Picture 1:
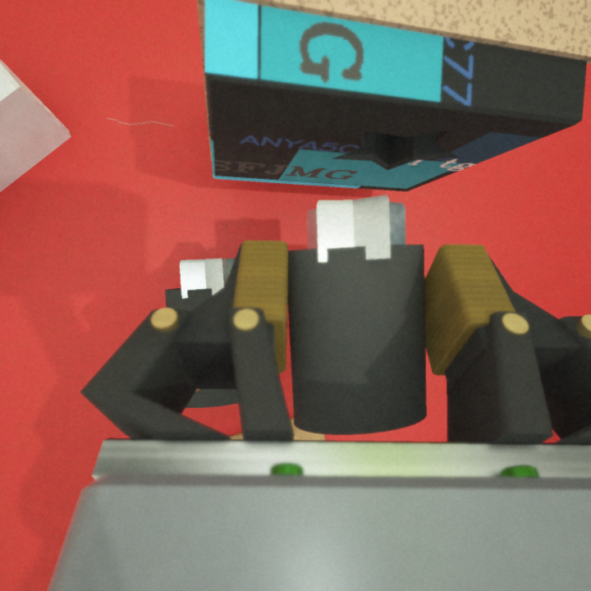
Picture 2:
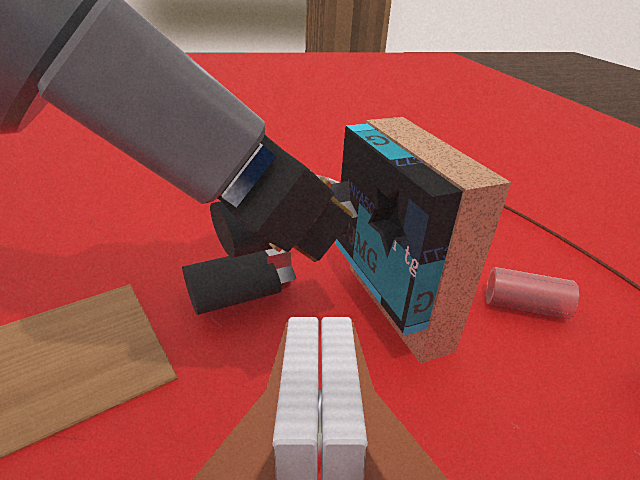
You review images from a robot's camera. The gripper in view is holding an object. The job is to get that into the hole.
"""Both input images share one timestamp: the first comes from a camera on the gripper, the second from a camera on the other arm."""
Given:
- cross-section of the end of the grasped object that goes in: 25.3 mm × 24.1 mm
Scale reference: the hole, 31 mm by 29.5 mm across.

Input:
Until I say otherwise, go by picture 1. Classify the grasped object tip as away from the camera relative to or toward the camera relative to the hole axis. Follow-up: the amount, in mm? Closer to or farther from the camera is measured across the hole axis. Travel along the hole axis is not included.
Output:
toward, 8 mm
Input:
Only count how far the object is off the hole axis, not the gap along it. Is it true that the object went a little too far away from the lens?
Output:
No
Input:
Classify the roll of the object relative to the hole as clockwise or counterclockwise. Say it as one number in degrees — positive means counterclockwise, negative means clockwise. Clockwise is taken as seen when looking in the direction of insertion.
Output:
5.3
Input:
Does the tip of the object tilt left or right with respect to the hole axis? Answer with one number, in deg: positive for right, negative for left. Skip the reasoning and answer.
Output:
-3.6
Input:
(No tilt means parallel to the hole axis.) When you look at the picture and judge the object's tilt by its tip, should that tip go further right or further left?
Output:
The tip should go further right.
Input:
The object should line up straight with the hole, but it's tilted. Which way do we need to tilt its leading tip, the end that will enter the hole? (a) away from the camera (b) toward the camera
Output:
a
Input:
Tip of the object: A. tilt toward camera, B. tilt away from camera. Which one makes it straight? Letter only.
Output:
B
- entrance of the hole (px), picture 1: (398, 151)
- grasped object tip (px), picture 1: (353, 204)
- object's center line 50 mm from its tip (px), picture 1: (360, 399)
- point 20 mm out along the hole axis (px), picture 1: (395, 229)
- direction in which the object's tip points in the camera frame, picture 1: [-0.05, -0.99, -0.09]
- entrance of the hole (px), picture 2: (386, 219)
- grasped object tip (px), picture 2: (343, 204)
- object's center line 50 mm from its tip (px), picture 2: (233, 226)
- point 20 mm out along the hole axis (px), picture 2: (344, 226)
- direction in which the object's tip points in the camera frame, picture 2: [0.90, -0.21, 0.39]
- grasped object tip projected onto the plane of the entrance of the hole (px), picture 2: (373, 199)
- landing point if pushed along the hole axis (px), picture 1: (355, 143)
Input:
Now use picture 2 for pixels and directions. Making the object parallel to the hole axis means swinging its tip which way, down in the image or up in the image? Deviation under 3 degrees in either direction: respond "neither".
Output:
neither
